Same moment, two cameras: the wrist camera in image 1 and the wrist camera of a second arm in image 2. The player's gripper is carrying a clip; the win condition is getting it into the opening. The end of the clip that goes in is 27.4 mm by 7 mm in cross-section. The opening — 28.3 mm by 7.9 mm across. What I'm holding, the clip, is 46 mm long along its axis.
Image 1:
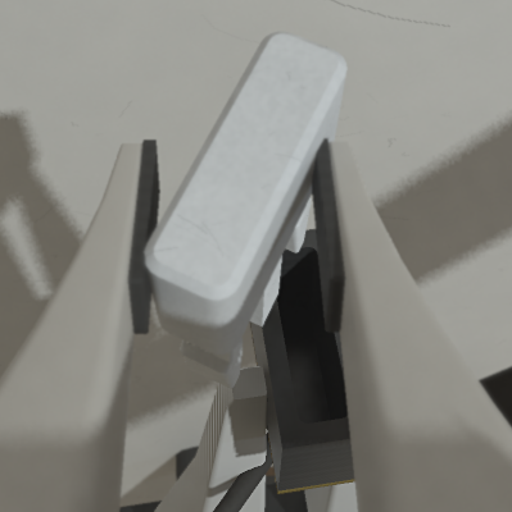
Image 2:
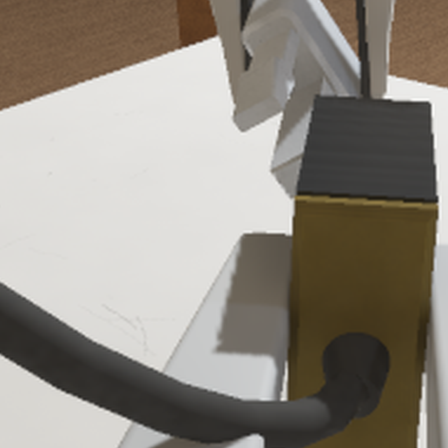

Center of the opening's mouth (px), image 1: (308, 330)
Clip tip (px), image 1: (247, 300)
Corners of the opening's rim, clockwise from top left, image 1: (268, 252), (316, 245), (352, 416), (299, 424)
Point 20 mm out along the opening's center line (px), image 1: (315, 277)
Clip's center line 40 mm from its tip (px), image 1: (250, 176)
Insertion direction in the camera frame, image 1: [0.00, 0.54, 0.84]
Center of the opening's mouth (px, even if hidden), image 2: (365, 224)
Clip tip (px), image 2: (300, 176)
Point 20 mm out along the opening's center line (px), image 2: (369, 160)
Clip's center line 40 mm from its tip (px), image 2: (320, 65)
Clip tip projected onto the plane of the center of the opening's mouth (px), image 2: (291, 223)
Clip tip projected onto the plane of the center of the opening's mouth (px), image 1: (248, 336)
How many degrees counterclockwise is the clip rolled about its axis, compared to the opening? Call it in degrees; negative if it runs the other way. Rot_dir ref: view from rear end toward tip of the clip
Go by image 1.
-34
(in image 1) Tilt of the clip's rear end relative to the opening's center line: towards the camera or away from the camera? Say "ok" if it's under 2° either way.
Towards
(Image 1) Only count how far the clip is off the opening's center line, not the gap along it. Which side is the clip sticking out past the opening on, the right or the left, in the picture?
left
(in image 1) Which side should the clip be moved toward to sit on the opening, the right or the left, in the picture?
right
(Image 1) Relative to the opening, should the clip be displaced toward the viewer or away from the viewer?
Away from the viewer
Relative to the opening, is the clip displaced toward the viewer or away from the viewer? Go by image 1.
Toward the viewer
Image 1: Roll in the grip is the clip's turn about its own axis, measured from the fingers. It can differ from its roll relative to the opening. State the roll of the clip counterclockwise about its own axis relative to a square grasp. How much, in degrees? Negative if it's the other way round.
-26
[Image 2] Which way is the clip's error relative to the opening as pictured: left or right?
Left
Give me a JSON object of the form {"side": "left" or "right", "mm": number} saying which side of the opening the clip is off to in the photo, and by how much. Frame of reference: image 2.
{"side": "left", "mm": 9.3}
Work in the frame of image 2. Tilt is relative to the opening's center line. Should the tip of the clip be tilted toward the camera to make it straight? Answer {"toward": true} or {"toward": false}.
{"toward": true}
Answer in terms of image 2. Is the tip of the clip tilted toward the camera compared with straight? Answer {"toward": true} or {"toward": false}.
{"toward": false}
